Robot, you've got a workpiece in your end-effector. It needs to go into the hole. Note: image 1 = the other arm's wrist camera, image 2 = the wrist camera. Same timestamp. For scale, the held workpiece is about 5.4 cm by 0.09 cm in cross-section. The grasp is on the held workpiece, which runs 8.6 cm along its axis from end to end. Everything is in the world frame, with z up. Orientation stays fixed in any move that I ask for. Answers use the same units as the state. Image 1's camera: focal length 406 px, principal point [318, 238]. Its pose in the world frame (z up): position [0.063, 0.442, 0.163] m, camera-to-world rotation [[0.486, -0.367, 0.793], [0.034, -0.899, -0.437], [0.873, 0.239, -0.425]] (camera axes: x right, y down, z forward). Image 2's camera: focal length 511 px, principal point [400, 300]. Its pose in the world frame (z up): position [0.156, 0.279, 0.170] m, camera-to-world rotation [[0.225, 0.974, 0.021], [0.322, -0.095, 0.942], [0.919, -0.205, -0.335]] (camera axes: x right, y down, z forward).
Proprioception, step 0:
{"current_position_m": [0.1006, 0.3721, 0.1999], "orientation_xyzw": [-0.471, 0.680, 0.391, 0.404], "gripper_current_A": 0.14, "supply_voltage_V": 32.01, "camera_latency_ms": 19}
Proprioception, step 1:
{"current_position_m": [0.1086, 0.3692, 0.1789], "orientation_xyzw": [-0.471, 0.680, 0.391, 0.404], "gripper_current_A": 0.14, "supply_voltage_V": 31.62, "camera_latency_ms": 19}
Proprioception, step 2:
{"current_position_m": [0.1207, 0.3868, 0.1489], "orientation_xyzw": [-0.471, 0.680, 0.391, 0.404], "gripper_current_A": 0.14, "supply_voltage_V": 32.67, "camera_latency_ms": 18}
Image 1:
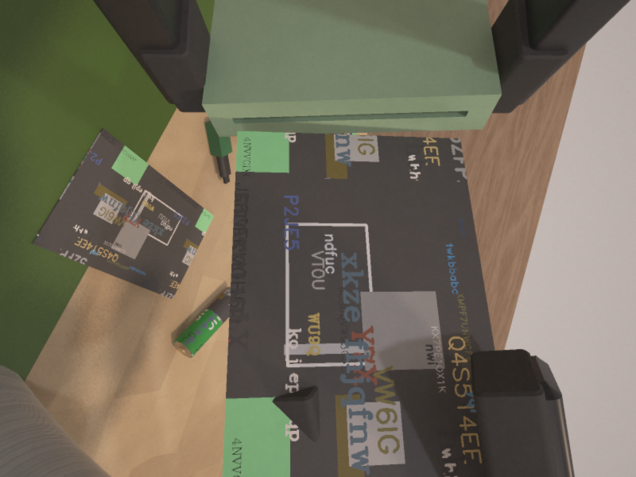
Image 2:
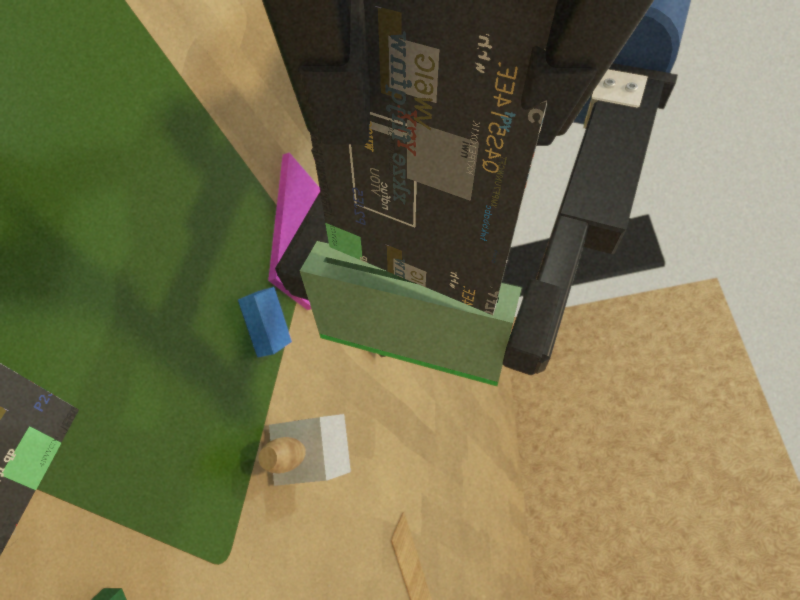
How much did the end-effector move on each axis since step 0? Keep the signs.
[0.0201, 0.0147, -0.0510]
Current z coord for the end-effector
0.1489
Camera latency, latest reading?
18 ms
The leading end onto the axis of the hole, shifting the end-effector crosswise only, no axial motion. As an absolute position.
[0.1187, 0.3885, 0.1488]
